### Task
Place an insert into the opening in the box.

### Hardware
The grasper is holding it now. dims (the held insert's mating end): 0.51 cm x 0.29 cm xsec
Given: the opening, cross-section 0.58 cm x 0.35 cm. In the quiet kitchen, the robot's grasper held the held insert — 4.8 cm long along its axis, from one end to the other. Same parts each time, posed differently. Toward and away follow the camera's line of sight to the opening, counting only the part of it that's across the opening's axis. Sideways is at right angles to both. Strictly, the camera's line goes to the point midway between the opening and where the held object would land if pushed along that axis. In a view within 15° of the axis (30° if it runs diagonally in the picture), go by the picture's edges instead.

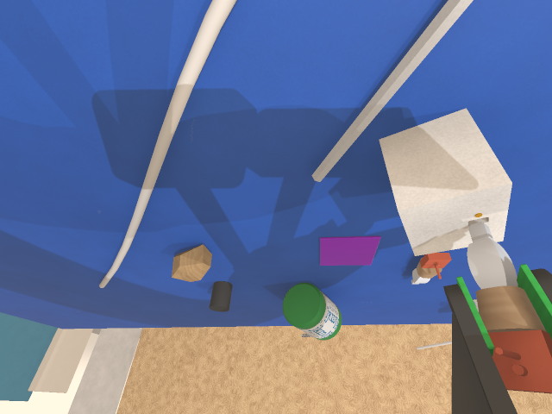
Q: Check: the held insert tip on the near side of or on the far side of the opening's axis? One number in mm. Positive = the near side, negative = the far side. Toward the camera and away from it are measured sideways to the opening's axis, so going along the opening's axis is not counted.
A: -1
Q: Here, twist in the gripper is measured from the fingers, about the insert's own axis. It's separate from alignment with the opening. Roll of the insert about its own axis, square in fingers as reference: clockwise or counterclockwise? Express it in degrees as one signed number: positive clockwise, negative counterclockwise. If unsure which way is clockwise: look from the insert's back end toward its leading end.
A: -26
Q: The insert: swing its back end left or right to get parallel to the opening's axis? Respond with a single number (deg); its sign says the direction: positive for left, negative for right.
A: -5
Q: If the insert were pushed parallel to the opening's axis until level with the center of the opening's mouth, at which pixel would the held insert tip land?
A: (476, 223)

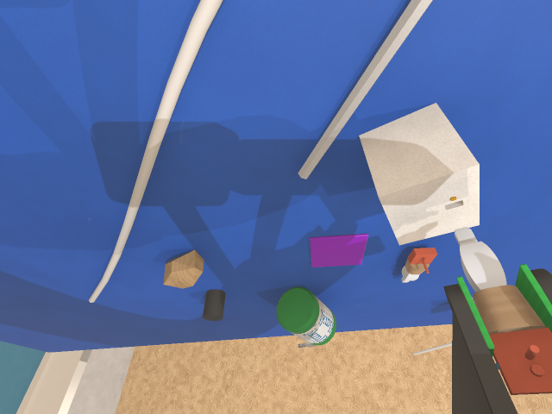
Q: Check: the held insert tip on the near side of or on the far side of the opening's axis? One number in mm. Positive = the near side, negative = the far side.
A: -3
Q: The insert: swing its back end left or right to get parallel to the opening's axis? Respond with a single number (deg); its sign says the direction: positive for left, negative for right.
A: 0
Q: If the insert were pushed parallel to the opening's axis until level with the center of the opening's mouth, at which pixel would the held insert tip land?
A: (451, 211)
